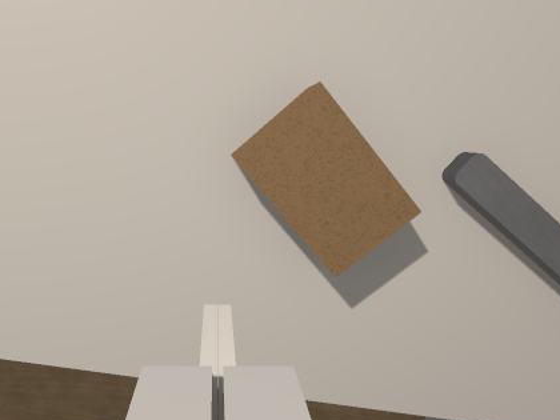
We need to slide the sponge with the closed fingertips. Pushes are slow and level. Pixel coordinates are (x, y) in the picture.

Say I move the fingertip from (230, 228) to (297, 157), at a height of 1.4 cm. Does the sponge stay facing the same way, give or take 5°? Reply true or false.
false
